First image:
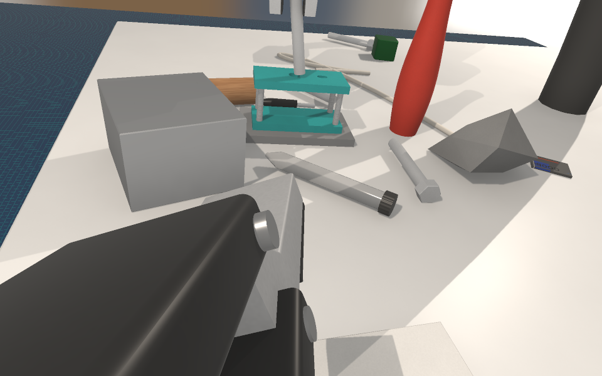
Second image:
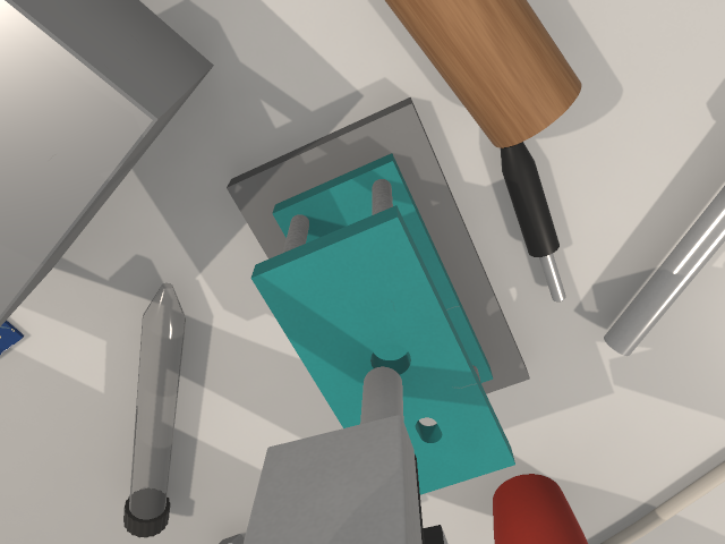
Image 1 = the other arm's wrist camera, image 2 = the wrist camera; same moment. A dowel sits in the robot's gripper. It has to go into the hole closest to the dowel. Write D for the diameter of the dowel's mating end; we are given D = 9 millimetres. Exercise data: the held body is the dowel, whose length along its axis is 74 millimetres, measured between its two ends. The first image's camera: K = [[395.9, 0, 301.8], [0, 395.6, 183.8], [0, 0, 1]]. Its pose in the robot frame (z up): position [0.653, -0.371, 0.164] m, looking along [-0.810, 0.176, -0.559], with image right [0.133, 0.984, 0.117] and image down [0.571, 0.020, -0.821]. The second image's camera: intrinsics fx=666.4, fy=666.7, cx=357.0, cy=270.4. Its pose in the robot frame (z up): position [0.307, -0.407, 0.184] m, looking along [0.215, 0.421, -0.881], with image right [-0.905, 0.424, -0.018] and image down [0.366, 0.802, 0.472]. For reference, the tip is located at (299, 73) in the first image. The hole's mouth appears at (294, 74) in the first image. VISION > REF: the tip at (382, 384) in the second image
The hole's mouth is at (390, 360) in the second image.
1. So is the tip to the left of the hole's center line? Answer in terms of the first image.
no

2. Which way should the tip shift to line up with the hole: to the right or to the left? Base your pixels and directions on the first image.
left

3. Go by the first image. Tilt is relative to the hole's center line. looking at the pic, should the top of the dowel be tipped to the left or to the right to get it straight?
right

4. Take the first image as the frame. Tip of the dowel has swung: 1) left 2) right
2

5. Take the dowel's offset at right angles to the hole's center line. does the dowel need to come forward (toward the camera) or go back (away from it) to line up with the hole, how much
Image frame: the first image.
back, 3 mm

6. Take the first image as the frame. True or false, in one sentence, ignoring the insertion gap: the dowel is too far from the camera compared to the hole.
False, it is not too far from the camera.

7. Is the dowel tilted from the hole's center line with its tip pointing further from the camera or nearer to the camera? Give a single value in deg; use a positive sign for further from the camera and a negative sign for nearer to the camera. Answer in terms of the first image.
-1.0

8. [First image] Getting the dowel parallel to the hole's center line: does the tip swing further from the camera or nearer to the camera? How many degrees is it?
further, 1.0 degrees
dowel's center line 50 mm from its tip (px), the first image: (296, 5)
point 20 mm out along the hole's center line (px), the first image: (297, 50)
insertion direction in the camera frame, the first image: [-0.12, 0.82, 0.56]
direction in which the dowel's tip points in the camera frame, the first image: [0.05, 0.84, 0.54]
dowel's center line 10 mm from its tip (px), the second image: (382, 406)
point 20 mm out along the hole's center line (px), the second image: (393, 417)
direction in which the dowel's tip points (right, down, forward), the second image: [0.05, -0.32, 0.95]
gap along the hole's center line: 0.003 m
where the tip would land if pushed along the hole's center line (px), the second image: (382, 376)
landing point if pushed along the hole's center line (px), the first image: (299, 76)
